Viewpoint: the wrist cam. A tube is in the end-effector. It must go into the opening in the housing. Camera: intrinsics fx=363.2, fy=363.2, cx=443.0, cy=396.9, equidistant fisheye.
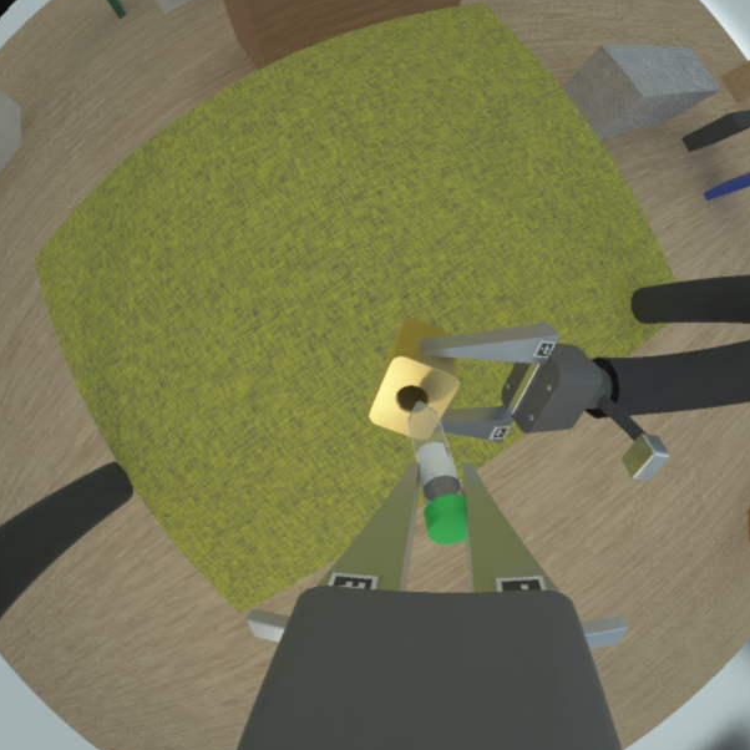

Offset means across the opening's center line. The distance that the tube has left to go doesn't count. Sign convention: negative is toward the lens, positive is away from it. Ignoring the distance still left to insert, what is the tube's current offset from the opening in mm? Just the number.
1.6
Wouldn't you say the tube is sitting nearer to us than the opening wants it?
No
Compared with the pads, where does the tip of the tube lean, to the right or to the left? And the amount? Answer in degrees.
left, 12.3°
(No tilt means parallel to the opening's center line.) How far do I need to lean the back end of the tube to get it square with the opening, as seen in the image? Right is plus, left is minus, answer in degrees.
-12.3°
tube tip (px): (419,404)
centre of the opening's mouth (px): (412,399)
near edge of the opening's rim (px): (413,386)
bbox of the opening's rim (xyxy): [396, 386, 427, 412]
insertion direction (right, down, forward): [0.01, -0.56, 0.83]
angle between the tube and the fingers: 21.5°
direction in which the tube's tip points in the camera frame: [-0.20, -0.56, 0.81]
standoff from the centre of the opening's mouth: 1.8 mm
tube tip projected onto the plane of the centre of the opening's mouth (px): (419,402)
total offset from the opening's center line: 5.4 mm
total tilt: 12.3°
